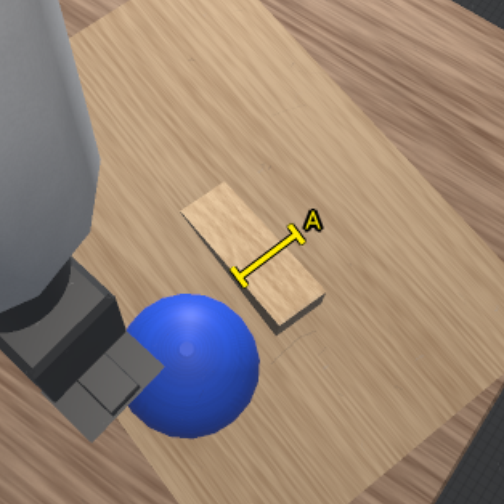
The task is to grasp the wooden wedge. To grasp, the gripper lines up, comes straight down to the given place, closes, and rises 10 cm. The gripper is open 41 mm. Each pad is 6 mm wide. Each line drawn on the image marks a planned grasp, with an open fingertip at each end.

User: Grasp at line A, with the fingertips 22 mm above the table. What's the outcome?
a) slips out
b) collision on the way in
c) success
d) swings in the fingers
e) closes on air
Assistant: e
